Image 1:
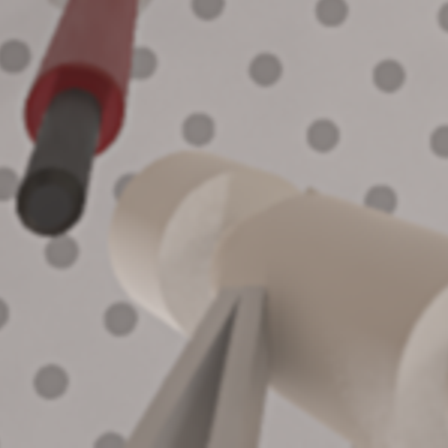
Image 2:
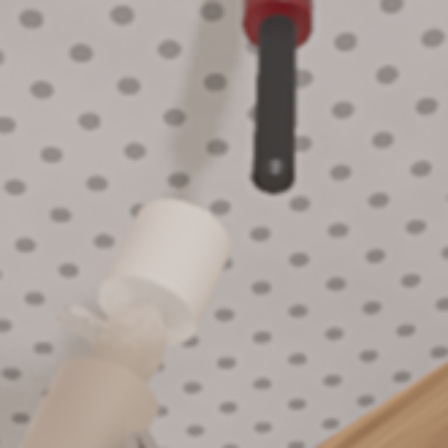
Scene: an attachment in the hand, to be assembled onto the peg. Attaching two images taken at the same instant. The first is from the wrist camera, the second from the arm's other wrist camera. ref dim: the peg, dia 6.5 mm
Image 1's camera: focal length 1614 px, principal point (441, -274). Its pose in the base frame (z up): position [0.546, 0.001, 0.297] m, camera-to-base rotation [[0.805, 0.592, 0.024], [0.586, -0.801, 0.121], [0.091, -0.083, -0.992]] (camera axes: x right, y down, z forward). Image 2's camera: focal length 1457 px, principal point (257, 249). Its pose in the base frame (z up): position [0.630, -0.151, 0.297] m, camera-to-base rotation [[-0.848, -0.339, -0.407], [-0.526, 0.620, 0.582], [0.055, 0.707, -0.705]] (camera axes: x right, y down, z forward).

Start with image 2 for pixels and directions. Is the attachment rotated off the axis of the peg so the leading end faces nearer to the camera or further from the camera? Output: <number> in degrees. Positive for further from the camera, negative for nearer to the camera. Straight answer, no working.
-8.5
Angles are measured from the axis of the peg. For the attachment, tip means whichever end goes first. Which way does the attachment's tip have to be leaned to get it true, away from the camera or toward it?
Away
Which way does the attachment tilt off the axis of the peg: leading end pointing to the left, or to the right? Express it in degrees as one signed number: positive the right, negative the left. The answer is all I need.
16.3
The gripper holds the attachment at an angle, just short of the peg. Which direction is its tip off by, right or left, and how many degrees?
Right, 16.3 degrees
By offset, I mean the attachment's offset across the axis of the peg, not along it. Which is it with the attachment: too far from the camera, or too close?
Too far from the camera, 1.7 mm.
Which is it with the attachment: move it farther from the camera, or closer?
Move it closer to the camera, 1.7 mm.
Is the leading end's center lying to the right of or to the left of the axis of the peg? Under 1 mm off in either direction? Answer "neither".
left
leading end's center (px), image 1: (186, 231)
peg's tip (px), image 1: (49, 206)
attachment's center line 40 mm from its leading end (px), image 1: (379, 326)
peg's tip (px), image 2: (273, 183)
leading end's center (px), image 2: (184, 233)
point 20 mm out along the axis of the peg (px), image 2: (270, 279)
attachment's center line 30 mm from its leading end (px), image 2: (101, 404)
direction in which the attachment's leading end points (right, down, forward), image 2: [0.31, -0.72, 0.61]
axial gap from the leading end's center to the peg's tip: 10.0 mm
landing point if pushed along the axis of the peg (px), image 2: (188, 187)
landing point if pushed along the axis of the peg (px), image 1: (184, 200)
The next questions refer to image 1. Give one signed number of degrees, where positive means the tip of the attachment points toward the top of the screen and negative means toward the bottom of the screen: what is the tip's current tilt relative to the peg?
-5.7
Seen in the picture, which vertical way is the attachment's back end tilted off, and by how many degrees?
Up, 5.7°
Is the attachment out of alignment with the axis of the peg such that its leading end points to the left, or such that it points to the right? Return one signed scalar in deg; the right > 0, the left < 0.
-17.3
